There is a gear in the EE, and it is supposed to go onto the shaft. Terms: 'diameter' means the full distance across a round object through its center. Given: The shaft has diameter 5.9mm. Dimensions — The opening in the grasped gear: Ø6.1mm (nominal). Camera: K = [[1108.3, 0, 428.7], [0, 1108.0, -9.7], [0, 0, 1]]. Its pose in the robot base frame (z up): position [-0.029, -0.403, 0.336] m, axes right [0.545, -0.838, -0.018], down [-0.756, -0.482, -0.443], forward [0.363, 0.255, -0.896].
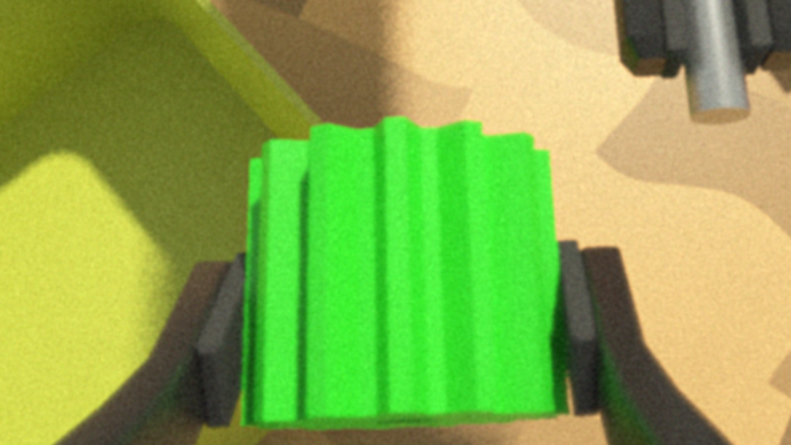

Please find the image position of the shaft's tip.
(720,116)
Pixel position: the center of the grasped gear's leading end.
(401,161)
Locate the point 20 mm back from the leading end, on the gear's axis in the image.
(405,375)
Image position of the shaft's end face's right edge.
(751,114)
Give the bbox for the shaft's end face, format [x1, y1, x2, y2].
[690, 107, 751, 125]
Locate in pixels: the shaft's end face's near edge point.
(723,107)
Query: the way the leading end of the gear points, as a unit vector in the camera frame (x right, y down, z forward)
[-0.03, -0.91, 0.40]
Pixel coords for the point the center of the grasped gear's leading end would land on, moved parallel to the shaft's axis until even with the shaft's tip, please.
(400,132)
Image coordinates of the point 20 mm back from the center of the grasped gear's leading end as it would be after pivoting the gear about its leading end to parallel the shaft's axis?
(404,375)
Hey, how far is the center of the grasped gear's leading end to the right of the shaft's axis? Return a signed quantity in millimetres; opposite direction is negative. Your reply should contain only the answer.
-31.4
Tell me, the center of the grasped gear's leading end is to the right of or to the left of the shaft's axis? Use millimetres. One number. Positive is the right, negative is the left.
-31.4
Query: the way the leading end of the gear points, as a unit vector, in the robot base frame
[0.82, 0.57, 0.04]
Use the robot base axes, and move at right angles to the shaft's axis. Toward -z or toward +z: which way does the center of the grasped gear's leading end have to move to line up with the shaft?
+z
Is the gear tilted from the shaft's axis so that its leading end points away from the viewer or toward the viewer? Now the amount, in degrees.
0 deg
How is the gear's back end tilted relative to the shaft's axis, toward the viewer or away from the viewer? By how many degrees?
0 deg
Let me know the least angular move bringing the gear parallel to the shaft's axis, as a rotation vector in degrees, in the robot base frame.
[0, 0, 0]
